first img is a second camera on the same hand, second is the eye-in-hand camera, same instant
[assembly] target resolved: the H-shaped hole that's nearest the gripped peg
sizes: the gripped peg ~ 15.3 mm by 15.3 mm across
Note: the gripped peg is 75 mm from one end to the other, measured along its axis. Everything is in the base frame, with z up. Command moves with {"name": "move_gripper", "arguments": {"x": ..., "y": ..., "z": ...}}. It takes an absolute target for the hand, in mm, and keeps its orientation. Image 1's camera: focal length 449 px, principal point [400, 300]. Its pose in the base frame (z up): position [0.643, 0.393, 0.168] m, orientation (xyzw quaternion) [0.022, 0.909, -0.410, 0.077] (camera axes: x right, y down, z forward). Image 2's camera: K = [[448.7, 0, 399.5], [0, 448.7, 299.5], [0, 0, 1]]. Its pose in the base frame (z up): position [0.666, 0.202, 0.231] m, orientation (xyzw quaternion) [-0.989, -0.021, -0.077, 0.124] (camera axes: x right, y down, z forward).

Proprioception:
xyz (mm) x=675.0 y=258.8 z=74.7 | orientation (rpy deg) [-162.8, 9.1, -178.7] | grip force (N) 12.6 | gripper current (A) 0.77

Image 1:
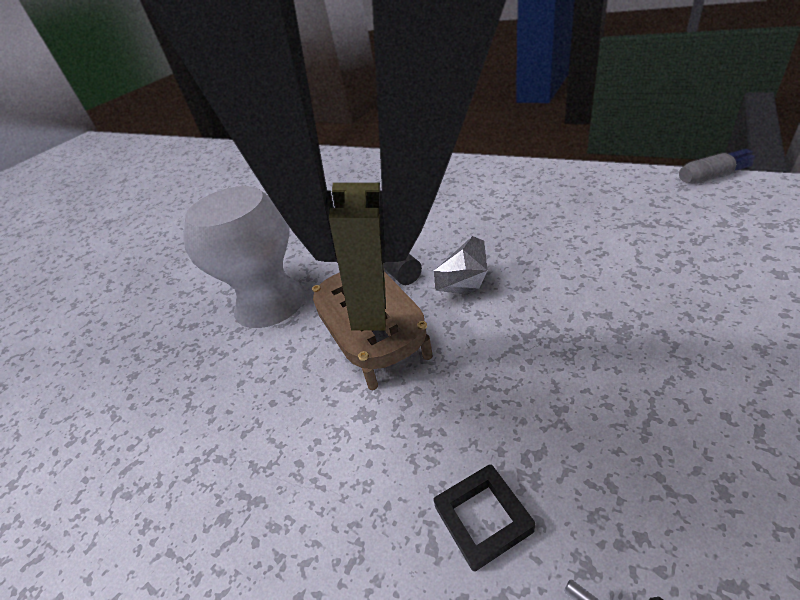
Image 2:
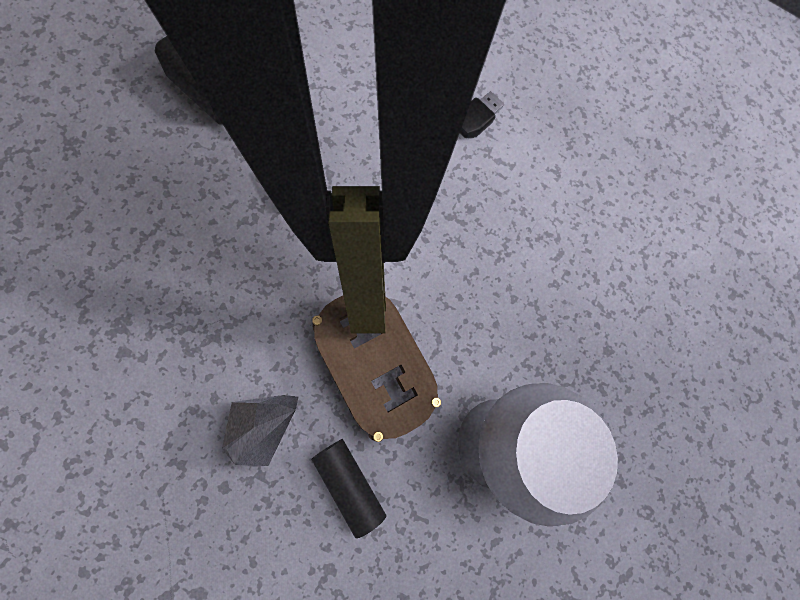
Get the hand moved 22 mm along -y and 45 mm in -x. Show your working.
Now at x=675.0 y=258.8 z=74.7
Move by x=-45.0 y=-22.0 z=0.0
x: 675.0 - 45.0 = 630.0
y: 258.8 - 22.0 = 236.8
z: 74.7 + 0.0 = 74.7
Answer: {"name": "move_gripper", "arguments": {"x": 630.0, "y": 236.8, "z": 74.7}}
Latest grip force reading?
12.6 N
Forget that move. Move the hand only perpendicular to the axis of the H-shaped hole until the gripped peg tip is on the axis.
{"name": "move_gripper", "arguments": {"x": 672.4, "y": 257.2, "z": 74.7}}
